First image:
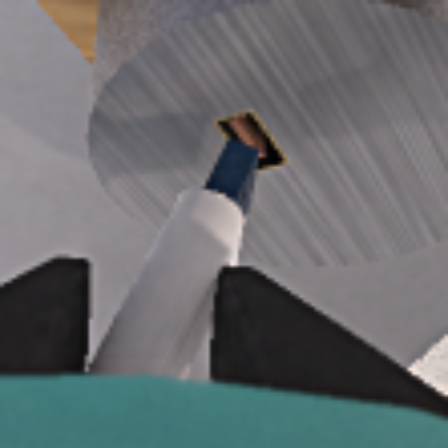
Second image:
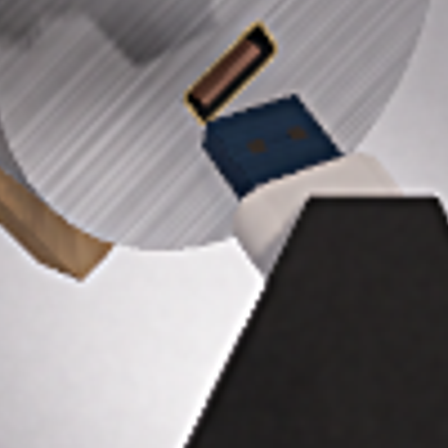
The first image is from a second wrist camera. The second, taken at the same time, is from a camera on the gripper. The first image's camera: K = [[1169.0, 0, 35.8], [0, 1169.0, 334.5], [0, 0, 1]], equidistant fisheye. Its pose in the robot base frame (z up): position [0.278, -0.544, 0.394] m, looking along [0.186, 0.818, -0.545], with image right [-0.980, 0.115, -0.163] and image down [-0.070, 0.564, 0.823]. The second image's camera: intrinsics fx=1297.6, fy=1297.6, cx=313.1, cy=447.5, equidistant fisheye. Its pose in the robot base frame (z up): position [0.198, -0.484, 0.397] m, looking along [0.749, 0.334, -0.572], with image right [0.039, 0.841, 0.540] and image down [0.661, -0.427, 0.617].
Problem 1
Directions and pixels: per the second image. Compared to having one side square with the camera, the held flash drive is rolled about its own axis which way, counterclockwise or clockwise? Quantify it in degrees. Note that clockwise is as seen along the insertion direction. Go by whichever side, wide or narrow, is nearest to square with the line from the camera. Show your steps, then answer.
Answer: Across its tip, its midline runs from [202, 133] to [292, 105]
Square to the camera, that would run from [206, 150] to [290, 88]
So it's rolled about 32° clockwise
=> 32° clockwise

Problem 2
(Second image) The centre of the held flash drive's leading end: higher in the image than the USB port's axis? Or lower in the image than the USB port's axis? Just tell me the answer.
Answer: lower

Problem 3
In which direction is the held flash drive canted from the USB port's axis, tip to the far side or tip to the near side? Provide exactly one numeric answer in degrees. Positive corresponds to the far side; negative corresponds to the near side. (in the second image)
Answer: -10

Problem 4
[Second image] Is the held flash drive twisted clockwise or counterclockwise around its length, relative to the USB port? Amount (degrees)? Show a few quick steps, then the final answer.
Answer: Across its tip, its midline runs from [202, 133] to [292, 105]
Matched to the USB port, that would run from [205, 149] to [291, 89]
So it's rolled about 29° clockwise
=> 29° clockwise

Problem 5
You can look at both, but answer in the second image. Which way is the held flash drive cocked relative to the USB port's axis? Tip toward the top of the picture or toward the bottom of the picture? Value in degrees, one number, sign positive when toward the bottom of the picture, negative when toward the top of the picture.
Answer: -19

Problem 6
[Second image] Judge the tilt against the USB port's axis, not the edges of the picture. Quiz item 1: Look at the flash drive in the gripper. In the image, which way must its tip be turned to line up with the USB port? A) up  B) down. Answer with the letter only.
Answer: B

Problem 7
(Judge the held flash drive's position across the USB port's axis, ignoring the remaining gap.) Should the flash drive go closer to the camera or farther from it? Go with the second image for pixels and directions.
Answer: Farther

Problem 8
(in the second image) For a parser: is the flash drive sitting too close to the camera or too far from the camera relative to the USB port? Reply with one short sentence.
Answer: It is too close to the camera.

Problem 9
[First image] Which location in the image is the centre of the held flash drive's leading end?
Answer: [240, 172]

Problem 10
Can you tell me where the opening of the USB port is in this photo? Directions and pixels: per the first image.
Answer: [252, 142]

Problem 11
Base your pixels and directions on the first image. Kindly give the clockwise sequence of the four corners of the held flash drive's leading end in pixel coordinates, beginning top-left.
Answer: [229, 136], [261, 147], [251, 205], [221, 194]

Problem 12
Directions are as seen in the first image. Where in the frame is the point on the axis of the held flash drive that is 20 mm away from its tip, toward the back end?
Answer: [186, 281]

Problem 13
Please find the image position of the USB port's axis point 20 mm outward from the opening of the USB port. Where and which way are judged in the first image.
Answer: [253, 264]

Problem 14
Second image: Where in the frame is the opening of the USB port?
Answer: [231, 73]

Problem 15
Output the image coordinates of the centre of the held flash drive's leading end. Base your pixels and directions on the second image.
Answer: [248, 119]

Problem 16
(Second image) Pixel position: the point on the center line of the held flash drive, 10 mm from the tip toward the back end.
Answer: [293, 179]

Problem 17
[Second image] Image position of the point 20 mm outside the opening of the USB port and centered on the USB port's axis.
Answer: [341, 134]

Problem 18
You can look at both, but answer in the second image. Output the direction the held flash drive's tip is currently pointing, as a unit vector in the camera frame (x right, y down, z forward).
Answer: [-0.52, -0.78, 0.33]

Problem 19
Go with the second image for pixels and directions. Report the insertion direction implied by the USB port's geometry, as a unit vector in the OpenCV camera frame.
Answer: [-0.64, -0.52, 0.57]

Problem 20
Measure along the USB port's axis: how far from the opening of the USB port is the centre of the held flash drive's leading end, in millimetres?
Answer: 7.6 mm

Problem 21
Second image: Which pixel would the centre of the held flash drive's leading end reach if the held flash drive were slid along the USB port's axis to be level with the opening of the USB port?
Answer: [209, 96]

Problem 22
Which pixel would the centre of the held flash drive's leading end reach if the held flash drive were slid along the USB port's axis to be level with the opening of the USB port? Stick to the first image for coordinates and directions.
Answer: [240, 127]
